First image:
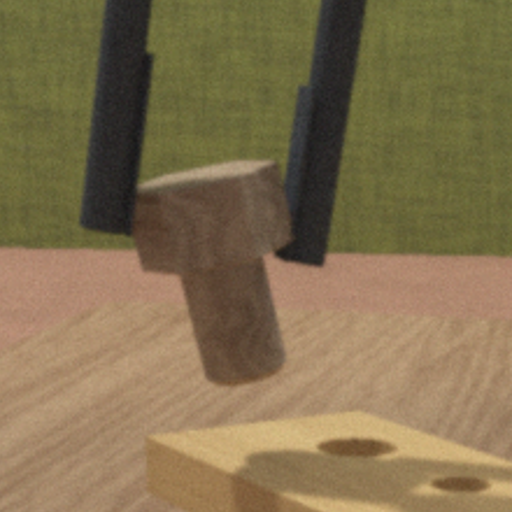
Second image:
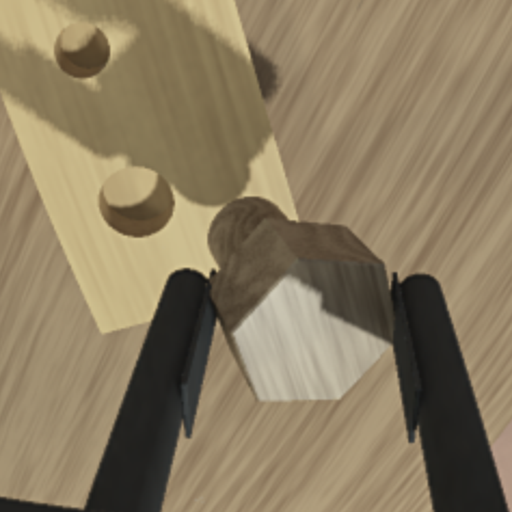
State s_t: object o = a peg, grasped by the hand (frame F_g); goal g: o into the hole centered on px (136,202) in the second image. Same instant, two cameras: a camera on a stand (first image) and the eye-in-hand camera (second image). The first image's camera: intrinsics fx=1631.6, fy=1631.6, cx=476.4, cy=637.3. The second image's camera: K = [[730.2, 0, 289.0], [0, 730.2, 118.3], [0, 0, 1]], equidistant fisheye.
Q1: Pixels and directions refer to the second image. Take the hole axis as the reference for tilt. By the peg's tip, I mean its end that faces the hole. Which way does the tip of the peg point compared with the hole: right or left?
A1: Left

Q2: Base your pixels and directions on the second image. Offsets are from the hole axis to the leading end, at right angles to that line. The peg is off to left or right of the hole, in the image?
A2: Right
